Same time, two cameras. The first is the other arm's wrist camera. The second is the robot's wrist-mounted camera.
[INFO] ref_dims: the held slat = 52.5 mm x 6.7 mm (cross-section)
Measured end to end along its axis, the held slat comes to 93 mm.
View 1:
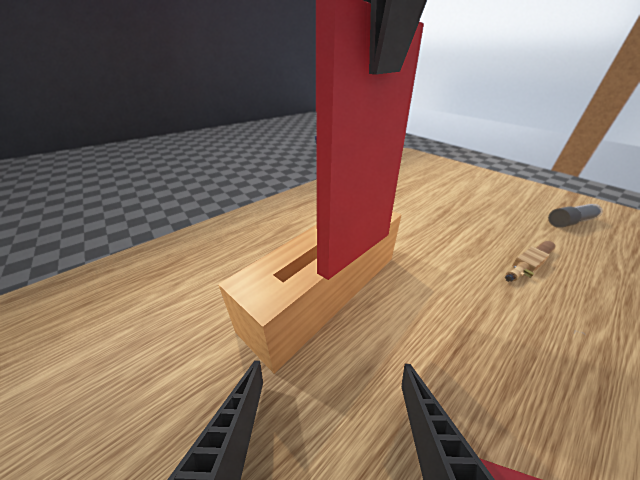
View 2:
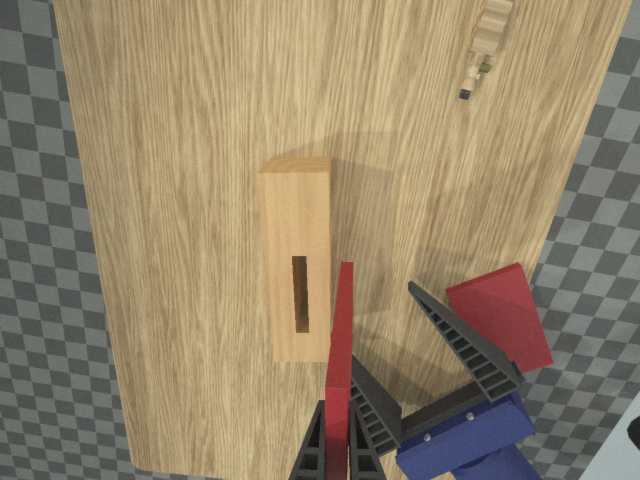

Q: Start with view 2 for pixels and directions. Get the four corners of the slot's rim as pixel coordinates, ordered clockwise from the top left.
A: [291, 256], [306, 256], [309, 333], [295, 332]

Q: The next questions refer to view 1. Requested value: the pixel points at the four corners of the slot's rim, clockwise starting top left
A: [272, 274], [336, 231], [346, 236], [283, 282]

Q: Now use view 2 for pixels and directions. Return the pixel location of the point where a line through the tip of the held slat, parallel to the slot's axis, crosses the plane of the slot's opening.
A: [346, 291]

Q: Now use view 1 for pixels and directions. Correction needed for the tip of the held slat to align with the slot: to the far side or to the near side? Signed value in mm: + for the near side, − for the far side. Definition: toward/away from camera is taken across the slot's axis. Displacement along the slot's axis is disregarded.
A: -14

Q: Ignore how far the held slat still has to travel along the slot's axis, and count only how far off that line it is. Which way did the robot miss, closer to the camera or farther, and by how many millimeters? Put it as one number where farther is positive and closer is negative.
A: -14 mm

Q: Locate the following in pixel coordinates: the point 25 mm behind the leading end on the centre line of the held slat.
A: [361, 207]

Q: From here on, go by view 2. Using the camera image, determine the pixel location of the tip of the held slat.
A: [346, 305]

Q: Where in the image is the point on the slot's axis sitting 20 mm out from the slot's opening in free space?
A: [297, 316]

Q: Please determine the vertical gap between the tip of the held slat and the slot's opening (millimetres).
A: 14

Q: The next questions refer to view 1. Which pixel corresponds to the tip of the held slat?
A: [356, 252]

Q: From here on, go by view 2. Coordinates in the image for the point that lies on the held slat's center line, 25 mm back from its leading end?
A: [345, 330]

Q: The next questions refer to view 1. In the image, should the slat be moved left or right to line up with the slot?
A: Left

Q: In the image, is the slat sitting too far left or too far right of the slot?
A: Right

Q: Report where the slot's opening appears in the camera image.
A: [313, 254]

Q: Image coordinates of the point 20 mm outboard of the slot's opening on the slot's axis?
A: [312, 226]

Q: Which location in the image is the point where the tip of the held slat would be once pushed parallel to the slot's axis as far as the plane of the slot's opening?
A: [354, 272]

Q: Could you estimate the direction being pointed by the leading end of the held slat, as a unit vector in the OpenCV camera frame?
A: [0.00, 0.85, 0.53]

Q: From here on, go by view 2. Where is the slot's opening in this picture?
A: [300, 296]

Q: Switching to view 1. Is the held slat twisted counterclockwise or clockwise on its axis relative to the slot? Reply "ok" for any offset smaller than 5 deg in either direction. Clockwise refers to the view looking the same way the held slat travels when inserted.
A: ok

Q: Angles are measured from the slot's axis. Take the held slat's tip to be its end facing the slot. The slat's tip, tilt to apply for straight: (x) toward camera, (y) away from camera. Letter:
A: y
